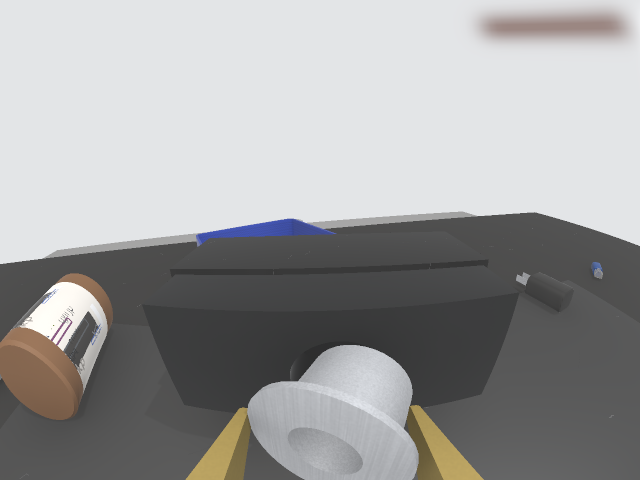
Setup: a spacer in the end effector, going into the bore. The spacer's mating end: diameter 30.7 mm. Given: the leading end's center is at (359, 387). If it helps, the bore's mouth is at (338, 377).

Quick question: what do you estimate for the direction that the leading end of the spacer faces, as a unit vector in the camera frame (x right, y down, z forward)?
[0.43, -0.19, 0.88]

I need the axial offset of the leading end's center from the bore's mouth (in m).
0.0085 m

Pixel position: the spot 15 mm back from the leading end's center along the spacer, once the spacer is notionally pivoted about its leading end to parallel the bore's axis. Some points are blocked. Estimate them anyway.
(366, 429)

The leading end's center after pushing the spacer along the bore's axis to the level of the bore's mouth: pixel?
(356, 368)

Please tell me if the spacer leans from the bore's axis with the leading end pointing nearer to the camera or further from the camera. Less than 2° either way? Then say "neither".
Further

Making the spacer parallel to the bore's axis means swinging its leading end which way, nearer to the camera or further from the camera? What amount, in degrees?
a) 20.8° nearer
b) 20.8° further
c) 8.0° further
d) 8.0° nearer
d

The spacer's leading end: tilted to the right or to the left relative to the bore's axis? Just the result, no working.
Right

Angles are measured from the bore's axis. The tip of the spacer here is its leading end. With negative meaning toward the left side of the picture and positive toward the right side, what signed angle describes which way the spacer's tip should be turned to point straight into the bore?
-24.3°

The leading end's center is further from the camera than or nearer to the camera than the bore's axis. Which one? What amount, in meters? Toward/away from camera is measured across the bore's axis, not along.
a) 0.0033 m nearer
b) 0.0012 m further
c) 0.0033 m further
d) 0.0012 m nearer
a

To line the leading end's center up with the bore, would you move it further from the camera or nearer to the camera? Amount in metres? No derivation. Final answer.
Further, 0.0033 m
